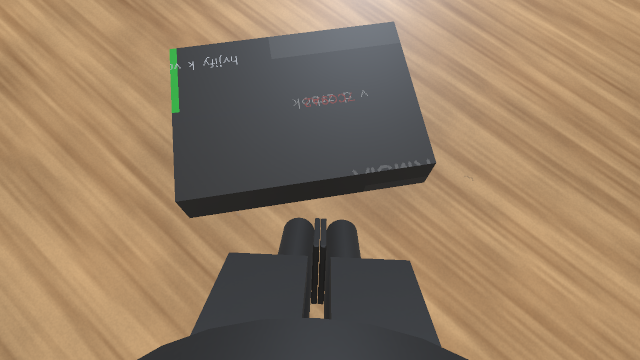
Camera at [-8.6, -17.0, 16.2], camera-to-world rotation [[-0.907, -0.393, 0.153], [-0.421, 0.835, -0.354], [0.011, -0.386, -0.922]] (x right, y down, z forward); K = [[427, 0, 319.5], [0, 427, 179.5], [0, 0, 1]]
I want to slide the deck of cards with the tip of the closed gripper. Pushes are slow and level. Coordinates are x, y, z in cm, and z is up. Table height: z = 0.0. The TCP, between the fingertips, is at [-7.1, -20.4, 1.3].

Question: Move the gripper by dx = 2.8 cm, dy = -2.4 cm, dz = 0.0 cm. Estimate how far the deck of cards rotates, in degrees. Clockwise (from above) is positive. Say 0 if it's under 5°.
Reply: 14

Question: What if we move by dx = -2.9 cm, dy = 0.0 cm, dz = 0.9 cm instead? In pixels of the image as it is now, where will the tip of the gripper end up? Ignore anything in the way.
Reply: [399, 274]

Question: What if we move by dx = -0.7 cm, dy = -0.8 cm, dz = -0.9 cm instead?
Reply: [344, 239]

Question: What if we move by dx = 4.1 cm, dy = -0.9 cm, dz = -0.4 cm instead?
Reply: [232, 182]

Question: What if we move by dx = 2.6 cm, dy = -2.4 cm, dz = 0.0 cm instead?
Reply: [284, 160]
